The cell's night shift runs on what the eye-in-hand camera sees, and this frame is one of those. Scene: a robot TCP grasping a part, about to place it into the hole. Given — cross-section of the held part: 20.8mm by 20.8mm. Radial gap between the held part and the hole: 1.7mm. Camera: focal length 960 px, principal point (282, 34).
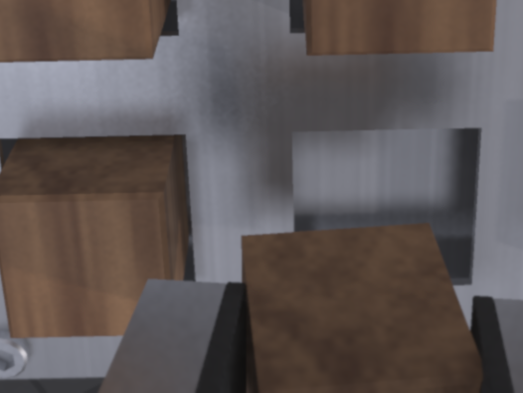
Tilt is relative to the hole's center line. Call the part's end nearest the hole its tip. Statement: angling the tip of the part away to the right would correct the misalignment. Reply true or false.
true
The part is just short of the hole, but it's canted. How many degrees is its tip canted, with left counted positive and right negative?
+5°
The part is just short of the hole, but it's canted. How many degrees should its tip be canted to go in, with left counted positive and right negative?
-5°
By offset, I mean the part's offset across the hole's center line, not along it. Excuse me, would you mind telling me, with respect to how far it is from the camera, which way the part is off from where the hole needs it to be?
Too near the camera
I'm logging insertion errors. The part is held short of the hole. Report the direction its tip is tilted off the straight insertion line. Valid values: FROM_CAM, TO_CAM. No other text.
TO_CAM
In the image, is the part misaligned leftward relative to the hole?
Yes
